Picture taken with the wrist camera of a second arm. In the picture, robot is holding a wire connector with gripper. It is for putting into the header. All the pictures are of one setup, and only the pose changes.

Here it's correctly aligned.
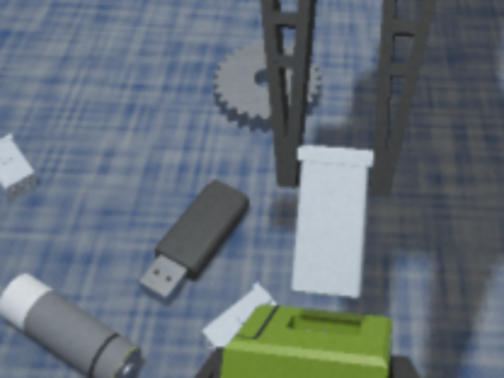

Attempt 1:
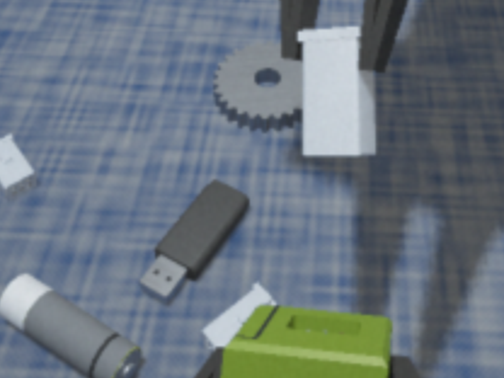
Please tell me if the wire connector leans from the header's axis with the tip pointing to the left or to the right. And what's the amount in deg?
right, 5°
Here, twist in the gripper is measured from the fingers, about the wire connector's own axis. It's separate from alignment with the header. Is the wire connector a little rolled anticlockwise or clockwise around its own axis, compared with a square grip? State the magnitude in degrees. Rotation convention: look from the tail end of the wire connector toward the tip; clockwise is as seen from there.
anticlockwise, 1°
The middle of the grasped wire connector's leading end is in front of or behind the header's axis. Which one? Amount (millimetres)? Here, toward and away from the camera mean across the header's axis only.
behind, 5.8 mm
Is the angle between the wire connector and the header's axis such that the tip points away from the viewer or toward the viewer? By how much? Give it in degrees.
toward, 3°
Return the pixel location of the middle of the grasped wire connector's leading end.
[339, 155]
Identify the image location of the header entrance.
[324, 324]
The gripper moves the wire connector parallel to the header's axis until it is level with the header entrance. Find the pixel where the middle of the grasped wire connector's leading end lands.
[327, 315]

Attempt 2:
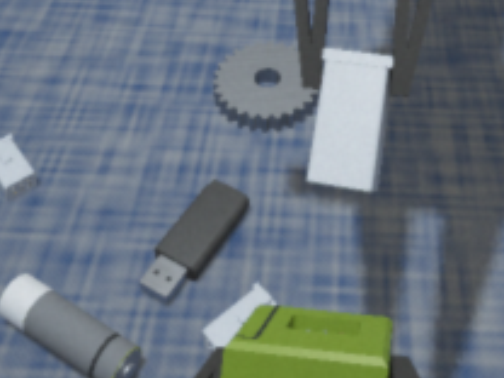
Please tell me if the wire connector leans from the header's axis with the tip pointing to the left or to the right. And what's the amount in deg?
left, 4°
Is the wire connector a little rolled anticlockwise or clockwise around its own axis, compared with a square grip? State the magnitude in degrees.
clockwise, 9°
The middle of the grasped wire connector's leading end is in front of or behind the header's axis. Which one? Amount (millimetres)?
in front, 1.2 mm
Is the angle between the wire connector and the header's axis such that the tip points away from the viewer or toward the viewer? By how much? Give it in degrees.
toward, 3°
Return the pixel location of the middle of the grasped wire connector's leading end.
[342, 186]
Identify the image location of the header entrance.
[324, 324]
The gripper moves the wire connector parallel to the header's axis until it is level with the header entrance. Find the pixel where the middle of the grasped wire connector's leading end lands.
[332, 327]

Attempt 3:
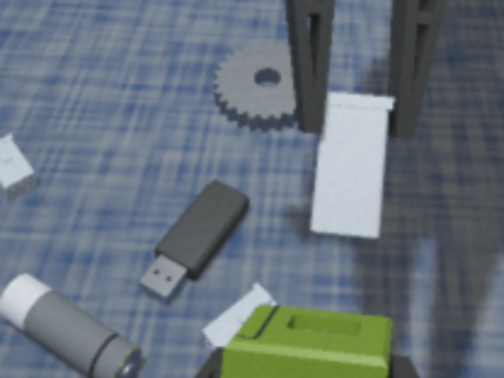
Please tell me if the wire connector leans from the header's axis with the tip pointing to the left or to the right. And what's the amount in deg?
left, 1°
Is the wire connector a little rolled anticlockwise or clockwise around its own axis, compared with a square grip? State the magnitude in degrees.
clockwise, 20°
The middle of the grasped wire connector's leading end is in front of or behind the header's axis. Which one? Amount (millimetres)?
in front, 2.1 mm
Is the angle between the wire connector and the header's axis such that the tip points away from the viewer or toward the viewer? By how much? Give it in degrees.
toward, 3°
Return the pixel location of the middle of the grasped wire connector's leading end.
[345, 233]
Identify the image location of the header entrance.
[324, 324]
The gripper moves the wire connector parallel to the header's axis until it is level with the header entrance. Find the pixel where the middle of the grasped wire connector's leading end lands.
[338, 329]

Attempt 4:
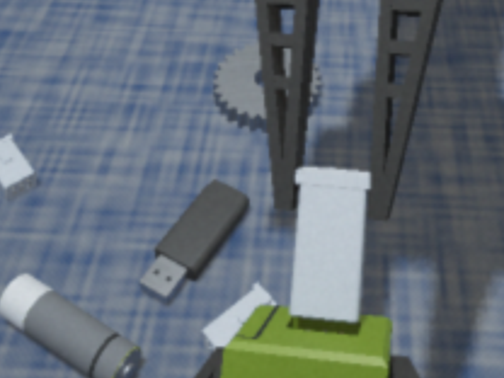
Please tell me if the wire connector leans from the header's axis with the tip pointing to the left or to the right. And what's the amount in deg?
0°
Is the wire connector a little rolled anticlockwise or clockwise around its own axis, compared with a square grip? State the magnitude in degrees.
anticlockwise, 6°
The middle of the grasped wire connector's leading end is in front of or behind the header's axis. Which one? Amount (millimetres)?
behind, 0.1 mm
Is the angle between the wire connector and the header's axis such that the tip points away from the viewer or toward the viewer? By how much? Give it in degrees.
0°
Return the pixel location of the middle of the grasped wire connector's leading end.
[325, 313]
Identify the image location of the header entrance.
[324, 324]
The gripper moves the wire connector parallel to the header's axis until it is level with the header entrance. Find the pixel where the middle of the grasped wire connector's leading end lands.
[324, 324]

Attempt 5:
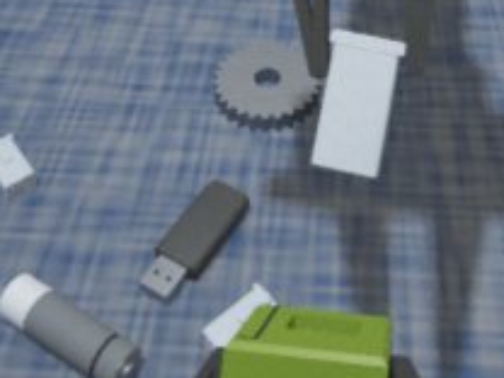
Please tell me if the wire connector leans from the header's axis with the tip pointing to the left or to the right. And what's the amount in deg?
left, 7°
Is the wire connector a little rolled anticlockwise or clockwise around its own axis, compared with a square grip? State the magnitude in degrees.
clockwise, 1°
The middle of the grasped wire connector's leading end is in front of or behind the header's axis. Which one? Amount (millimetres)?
in front, 2.5 mm
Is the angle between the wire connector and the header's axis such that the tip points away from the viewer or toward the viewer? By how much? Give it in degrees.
away, 6°
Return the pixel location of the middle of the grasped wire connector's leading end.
[345, 167]
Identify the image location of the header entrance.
[324, 324]
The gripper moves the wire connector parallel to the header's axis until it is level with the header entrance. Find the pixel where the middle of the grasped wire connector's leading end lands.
[333, 329]

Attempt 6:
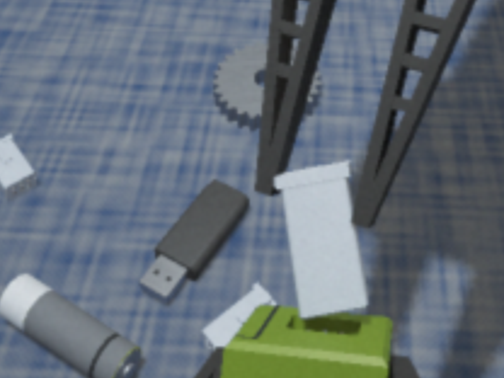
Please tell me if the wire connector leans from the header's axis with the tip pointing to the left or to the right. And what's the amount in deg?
right, 14°
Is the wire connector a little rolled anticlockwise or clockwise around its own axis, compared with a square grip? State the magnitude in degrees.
anticlockwise, 11°
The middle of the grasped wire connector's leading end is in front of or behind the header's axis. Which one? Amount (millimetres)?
behind, 1.1 mm
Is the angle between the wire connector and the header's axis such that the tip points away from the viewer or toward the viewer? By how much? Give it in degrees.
toward, 1°
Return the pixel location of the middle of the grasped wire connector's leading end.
[335, 307]
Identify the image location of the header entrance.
[324, 324]
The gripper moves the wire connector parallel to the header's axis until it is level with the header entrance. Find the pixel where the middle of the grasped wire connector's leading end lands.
[333, 323]

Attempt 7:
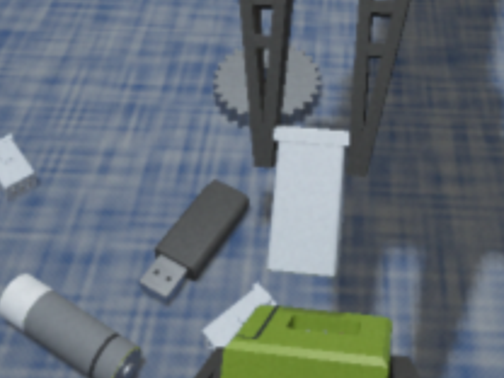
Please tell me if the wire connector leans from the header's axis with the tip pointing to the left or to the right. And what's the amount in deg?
0°
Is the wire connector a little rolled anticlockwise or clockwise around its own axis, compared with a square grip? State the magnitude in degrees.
0°
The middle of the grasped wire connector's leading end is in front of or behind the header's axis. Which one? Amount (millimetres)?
in front, 1.0 mm
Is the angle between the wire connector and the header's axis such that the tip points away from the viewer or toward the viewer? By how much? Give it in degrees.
0°
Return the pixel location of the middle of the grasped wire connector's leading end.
[303, 269]
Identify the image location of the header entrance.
[324, 324]
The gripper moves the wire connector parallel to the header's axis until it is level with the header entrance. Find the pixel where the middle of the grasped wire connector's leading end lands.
[299, 324]
